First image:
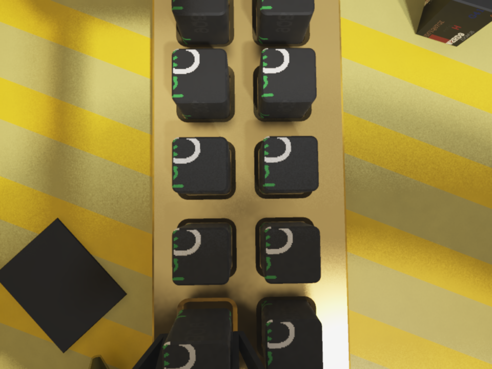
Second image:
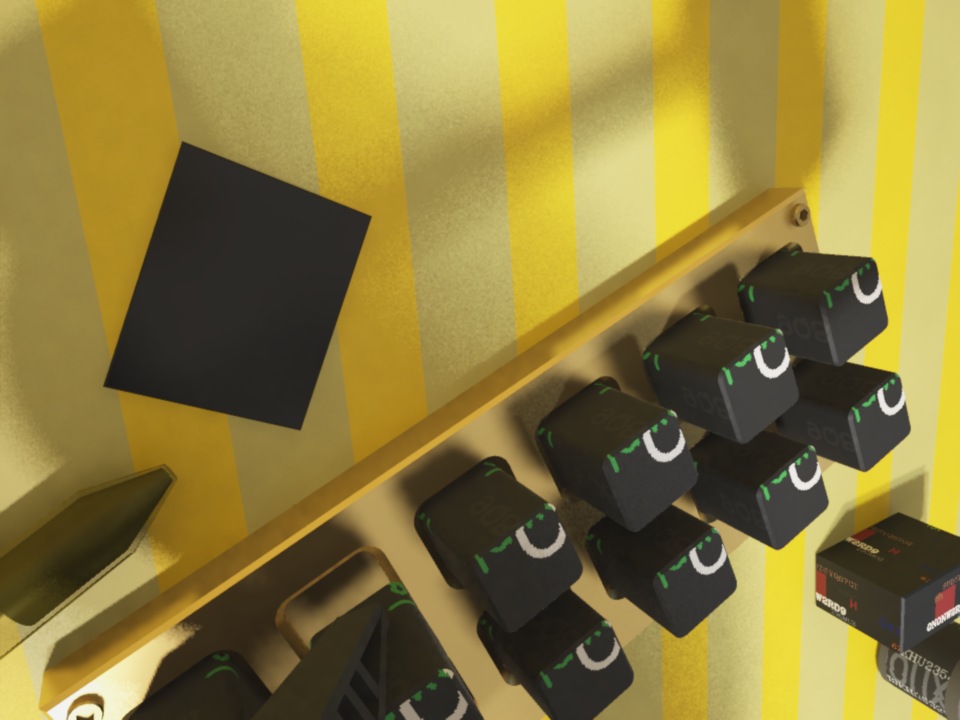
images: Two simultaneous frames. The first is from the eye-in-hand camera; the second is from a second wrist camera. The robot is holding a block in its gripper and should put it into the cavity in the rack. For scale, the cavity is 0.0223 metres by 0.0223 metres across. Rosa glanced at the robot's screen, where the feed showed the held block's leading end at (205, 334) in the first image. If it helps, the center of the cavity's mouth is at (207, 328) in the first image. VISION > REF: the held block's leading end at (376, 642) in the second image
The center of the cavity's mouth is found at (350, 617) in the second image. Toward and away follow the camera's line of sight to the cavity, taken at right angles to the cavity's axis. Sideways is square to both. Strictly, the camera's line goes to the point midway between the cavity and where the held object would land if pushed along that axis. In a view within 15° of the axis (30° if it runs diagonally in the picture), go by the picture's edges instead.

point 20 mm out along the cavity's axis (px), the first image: (202, 346)
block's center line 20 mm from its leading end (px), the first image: (199, 359)
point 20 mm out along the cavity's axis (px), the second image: (381, 670)
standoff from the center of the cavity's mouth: 11.8 mm
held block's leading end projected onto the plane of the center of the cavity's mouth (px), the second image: (358, 613)
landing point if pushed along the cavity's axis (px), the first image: (208, 324)
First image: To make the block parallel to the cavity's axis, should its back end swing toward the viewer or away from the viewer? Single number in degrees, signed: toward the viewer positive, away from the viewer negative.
4
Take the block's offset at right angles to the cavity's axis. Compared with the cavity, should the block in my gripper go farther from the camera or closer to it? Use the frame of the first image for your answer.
It should go farther from the camera.
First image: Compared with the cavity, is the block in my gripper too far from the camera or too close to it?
It's too close to the camera.
